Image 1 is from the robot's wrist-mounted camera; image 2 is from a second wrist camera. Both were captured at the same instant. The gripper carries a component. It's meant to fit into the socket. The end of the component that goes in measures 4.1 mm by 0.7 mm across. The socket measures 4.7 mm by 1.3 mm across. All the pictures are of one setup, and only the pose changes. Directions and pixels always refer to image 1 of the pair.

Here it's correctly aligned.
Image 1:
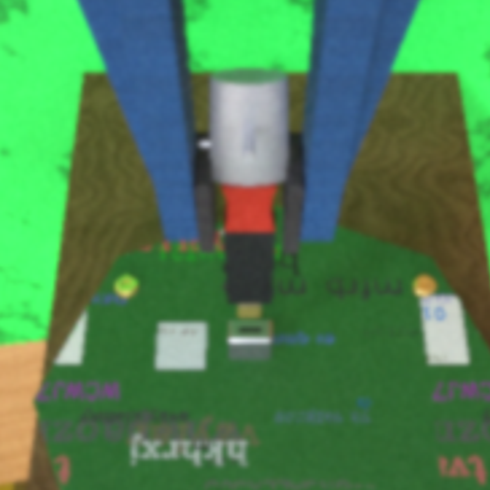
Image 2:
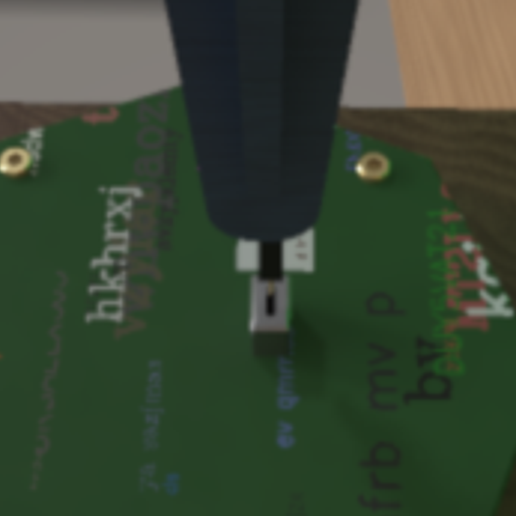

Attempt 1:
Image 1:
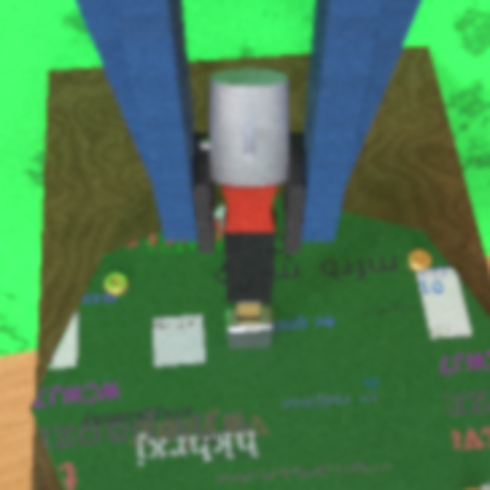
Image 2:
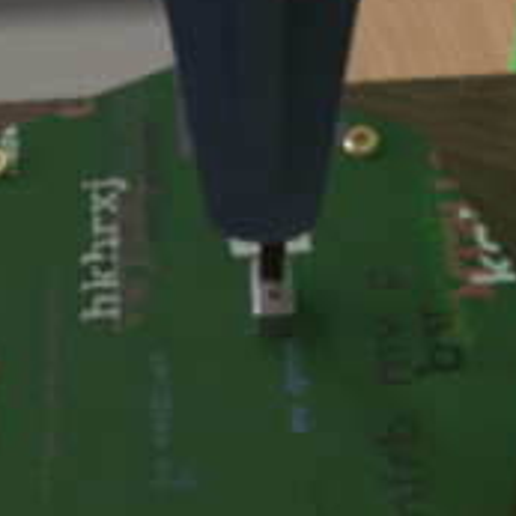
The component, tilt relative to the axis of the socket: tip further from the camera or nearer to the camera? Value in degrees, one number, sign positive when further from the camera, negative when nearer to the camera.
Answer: 1

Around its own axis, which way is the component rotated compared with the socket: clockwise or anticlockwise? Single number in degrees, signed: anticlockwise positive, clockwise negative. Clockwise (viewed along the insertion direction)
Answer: -5

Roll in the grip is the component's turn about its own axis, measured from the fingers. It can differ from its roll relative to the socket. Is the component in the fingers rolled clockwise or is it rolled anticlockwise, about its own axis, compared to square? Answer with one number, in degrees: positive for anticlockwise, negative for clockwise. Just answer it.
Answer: 0

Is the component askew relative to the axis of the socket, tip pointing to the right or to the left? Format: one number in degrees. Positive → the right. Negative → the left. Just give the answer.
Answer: 0

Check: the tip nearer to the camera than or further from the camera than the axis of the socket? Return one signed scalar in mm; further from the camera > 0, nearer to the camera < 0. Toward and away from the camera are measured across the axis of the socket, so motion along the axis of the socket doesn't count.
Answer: 0.1
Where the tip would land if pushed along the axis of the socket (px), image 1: (249, 317)
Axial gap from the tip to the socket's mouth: 1.0 mm

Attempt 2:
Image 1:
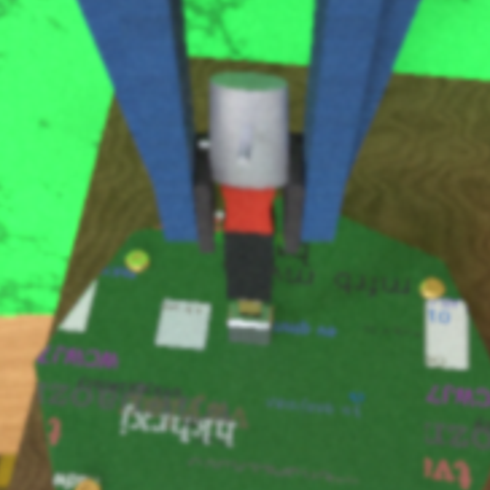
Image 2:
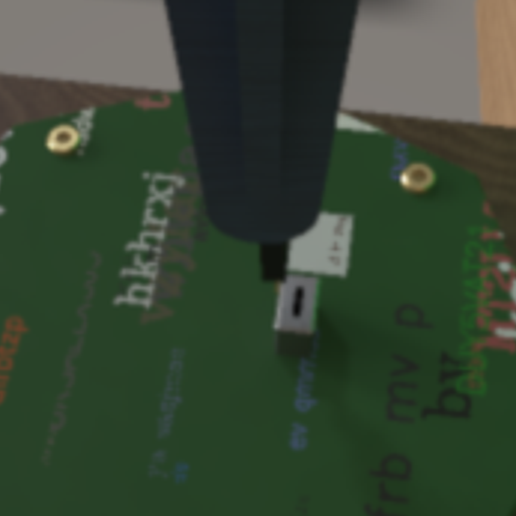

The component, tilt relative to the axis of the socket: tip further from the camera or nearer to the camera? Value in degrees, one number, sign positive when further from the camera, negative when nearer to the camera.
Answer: 2

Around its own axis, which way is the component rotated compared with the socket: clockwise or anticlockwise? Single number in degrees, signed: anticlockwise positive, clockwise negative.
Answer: 1

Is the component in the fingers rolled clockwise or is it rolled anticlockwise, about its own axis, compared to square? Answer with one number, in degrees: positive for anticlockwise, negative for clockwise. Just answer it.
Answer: -5

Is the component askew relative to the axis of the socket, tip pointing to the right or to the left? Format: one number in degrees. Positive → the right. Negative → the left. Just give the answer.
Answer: 0

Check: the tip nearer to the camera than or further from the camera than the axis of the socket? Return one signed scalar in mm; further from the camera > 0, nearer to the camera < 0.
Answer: -2.5
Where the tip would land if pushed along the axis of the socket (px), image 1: (250, 325)
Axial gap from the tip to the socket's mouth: 5.1 mm

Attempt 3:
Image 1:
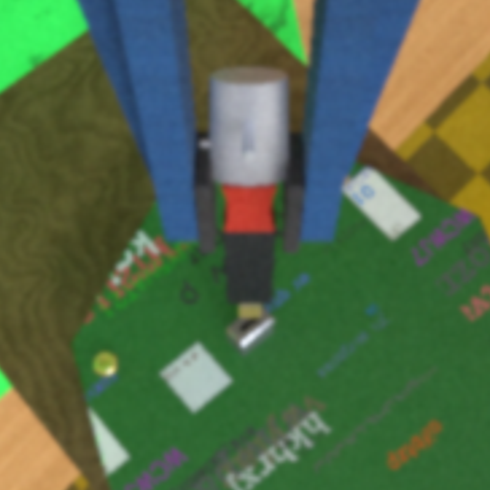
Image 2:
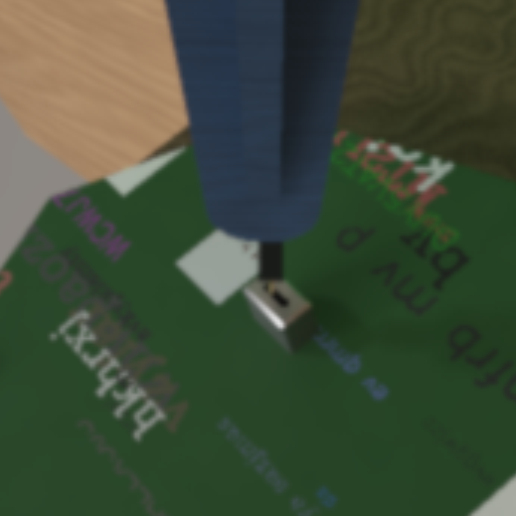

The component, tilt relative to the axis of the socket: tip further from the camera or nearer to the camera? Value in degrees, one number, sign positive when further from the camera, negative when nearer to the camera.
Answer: -11

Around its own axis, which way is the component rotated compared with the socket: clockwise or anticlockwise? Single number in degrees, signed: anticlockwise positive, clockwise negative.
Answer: -40

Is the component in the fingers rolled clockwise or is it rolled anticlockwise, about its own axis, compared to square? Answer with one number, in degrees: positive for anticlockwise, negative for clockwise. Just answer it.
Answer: 0

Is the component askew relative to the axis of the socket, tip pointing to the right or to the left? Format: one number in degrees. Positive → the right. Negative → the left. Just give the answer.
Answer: -2

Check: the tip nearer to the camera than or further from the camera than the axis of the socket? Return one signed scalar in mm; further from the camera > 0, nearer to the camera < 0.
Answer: 0.1
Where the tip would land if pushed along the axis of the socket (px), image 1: (250, 322)
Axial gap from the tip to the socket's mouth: 3.8 mm

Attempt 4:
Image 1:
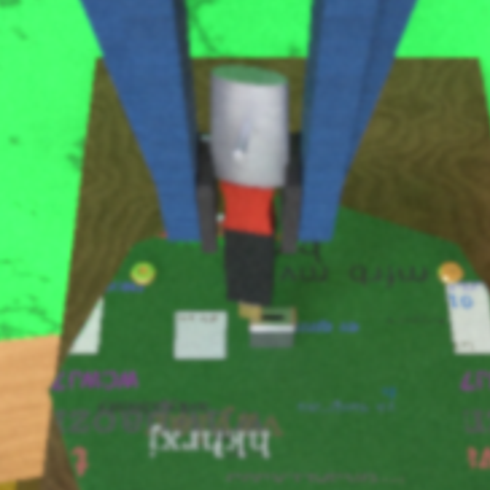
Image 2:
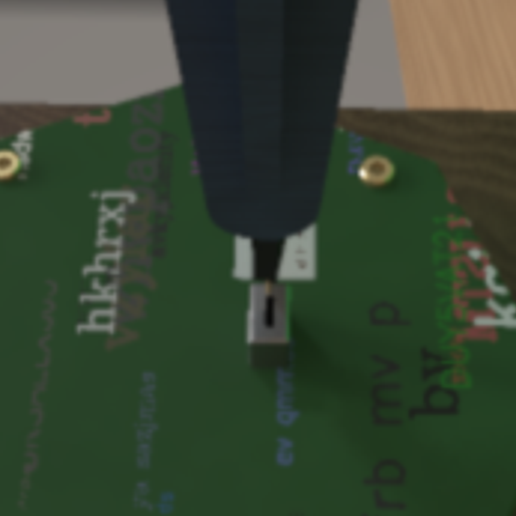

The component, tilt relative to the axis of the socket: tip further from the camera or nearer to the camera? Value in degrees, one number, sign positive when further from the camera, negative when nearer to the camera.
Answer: 0

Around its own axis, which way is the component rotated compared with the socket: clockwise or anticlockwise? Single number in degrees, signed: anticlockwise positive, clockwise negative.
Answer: -11

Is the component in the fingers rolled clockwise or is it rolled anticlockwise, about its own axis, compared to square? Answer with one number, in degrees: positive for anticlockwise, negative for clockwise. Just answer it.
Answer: -11

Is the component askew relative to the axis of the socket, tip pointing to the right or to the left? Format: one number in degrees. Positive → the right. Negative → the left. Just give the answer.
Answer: 0
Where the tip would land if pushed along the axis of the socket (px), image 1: (250, 316)
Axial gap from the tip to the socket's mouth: 0.3 mm
